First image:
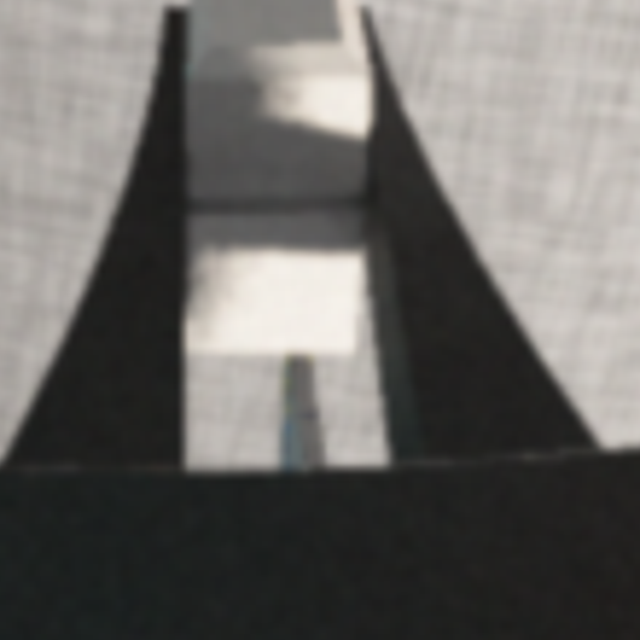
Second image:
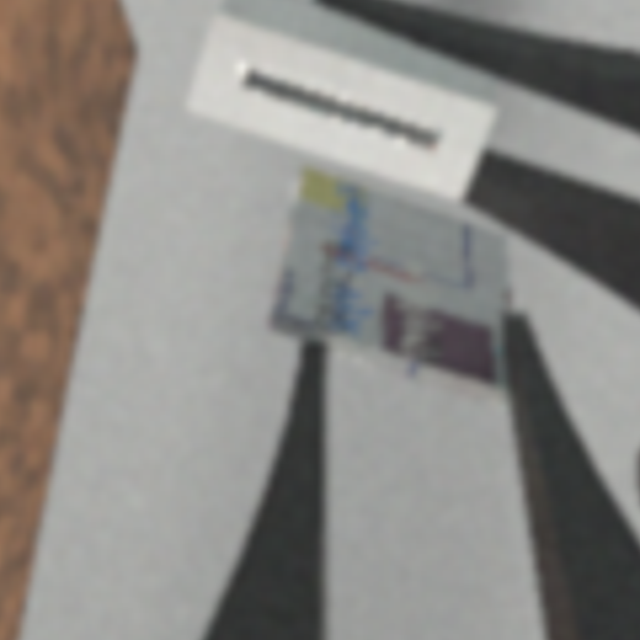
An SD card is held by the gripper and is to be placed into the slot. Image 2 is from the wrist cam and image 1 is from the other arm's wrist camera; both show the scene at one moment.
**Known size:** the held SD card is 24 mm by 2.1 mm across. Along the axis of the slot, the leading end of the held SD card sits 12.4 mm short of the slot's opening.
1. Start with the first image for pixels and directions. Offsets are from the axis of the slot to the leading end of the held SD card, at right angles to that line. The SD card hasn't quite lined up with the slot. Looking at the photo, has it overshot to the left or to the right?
It has overshot to the right.

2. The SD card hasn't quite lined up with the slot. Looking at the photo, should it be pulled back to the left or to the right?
It should be pulled back to the left.

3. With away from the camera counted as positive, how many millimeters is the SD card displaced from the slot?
-10 mm

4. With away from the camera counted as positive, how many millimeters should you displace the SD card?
10 mm

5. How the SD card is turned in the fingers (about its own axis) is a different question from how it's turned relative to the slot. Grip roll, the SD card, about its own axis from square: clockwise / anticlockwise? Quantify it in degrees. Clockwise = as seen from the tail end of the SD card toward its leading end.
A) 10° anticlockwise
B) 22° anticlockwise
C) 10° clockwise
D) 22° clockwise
D

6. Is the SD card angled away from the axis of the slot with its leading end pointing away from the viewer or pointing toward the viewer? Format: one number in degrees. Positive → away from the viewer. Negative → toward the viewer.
2

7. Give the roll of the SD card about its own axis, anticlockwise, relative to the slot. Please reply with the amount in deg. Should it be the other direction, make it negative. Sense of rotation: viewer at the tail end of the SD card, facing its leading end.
-2
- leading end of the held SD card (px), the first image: (308, 402)
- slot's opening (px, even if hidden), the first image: (264, 227)
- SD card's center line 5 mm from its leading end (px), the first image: (305, 443)
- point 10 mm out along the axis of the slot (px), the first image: (262, 314)
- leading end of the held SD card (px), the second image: (402, 208)
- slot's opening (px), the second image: (339, 109)
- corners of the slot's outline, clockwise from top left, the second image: (245, 67), (440, 132), (433, 150), (239, 85)
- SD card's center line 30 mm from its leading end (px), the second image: (396, 352)
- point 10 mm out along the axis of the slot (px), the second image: (331, 143)
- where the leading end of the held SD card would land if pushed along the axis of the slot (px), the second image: (407, 162)
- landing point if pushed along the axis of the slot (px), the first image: (314, 294)
